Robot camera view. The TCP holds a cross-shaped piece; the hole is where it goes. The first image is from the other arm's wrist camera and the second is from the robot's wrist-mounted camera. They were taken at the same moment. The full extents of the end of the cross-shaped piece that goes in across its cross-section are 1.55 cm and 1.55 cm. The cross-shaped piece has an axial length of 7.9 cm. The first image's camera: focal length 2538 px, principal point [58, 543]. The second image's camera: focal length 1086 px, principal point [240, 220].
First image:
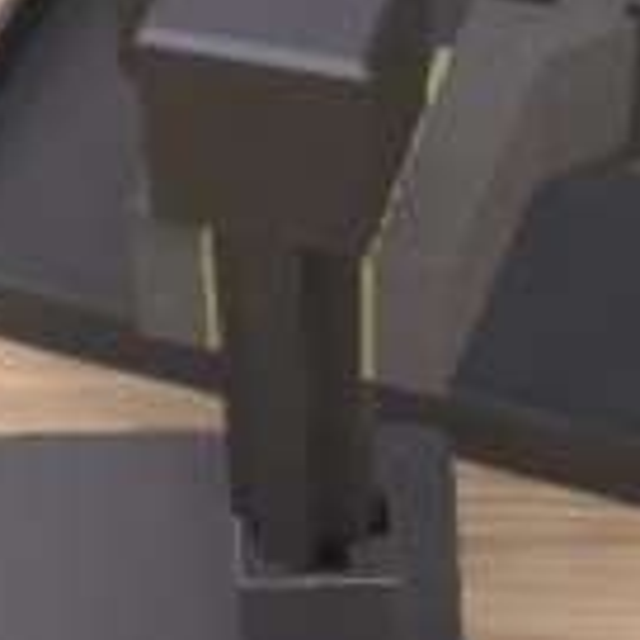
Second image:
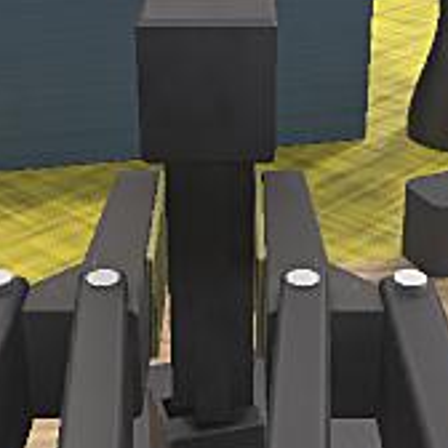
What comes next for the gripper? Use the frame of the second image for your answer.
Turn the cross-shaped piece 17° counterclockwise, as seen from its back end. Shift the cross-shaped piece 1.7 mm left. Then slide it straight in.
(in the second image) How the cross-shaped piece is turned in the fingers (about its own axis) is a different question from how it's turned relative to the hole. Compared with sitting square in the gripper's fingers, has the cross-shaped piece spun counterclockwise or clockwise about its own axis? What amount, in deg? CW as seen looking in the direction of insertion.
0°
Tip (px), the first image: [303, 514]
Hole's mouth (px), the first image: [319, 514]
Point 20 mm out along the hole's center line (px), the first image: [316, 400]
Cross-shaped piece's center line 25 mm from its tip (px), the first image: [298, 368]
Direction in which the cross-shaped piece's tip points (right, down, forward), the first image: [0.10, 0.61, 0.79]
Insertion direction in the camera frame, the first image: [0.10, 0.61, 0.79]
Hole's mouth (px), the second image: [204, 401]
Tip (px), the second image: [213, 399]
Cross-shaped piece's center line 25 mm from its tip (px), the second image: [212, 288]
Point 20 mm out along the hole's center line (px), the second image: [202, 313]
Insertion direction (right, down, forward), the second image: [0.00, 0.89, 0.46]
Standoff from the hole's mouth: 0.1 mm
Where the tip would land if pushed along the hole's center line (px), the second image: [213, 400]
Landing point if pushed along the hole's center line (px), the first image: [303, 514]
